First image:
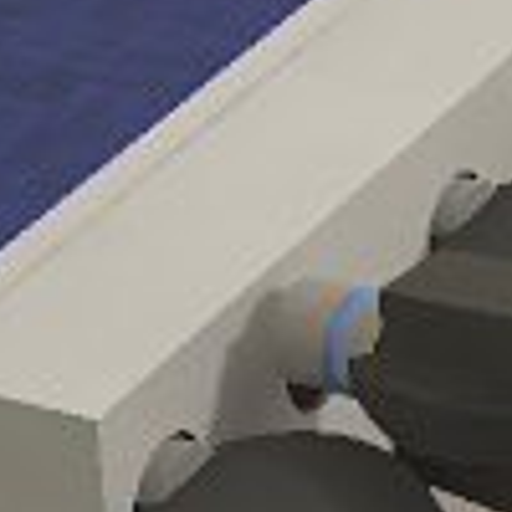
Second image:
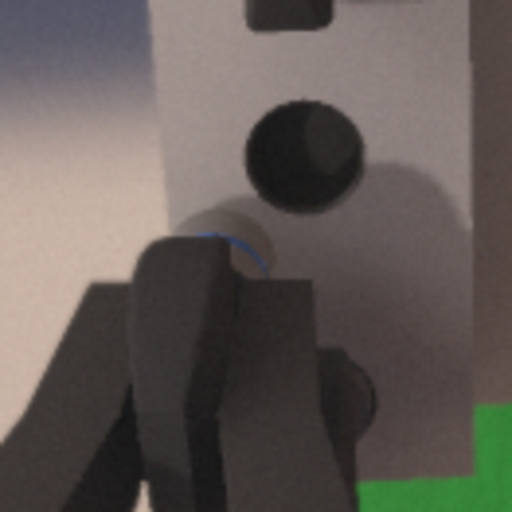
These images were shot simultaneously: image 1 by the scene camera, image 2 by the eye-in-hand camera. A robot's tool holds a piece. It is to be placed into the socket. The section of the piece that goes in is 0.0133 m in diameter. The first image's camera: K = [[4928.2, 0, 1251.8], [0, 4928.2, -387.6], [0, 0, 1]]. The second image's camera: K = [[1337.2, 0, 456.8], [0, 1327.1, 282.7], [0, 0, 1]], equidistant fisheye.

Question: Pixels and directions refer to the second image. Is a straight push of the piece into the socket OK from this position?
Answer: No. Swing the piece's tail end 5 deg toward the viewer, pivoting on its leading end. Move the piece 8.1 mm to the right and 12.7 mm toward the viewer. Then push it straight in.
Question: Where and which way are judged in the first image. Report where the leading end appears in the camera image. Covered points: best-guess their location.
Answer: [299, 327]
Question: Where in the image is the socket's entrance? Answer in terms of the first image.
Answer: [319, 353]
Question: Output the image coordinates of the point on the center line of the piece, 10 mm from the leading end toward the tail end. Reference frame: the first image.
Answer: [367, 344]
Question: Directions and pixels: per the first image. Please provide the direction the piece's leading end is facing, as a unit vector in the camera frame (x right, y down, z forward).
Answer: [-0.90, -0.15, 0.40]
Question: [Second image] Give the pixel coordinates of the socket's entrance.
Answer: [305, 158]
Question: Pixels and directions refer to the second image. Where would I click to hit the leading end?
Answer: [222, 254]
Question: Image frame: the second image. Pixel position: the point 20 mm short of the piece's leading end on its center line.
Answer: [201, 334]
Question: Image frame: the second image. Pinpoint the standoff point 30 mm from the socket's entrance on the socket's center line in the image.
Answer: [297, 247]
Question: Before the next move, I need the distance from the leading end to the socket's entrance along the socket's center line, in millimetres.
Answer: 4.4 mm
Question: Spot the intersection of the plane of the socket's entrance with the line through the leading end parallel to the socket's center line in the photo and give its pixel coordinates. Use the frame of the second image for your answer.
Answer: [224, 242]
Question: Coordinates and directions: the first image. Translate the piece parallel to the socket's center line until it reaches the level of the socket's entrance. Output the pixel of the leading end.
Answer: [268, 320]
